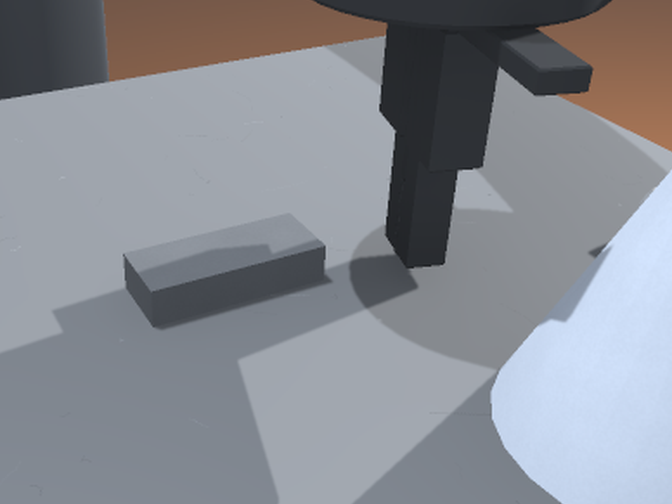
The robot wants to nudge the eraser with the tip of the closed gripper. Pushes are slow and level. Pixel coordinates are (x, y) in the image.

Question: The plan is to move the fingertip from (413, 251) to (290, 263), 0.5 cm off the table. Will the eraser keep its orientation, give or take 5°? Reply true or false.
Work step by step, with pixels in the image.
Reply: In the image, it goes mostly left.
The center of mass is at (225, 266). Projected to the push's height, it's at (225, 271).
The push's line passes through the center of mass.
Pushing left, through the center of mass, slides it with almost no turn.
Answer: true
